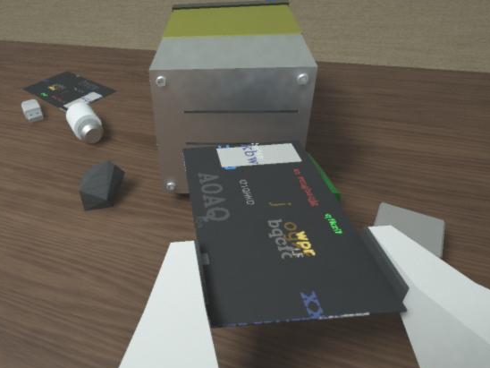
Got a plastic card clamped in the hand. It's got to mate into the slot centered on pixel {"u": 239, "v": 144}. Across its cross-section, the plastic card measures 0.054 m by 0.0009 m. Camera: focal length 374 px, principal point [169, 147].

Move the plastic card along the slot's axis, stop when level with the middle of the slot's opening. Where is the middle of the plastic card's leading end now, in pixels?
[239, 128]
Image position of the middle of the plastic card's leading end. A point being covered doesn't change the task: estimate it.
[240, 144]
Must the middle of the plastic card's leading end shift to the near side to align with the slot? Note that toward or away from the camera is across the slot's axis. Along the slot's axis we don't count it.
no
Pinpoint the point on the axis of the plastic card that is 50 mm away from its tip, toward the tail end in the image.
[271, 223]
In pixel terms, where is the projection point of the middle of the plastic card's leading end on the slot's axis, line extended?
[240, 161]
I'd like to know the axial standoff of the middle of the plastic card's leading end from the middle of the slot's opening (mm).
14.6 mm
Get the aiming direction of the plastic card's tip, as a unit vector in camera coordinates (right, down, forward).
[-0.06, -0.56, 0.83]
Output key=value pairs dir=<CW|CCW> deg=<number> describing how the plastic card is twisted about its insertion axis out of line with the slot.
dir=CW deg=2
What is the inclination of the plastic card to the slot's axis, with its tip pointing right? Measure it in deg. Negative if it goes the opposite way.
-11
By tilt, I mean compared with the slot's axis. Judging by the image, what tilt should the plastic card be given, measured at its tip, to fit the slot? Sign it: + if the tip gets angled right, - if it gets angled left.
11°
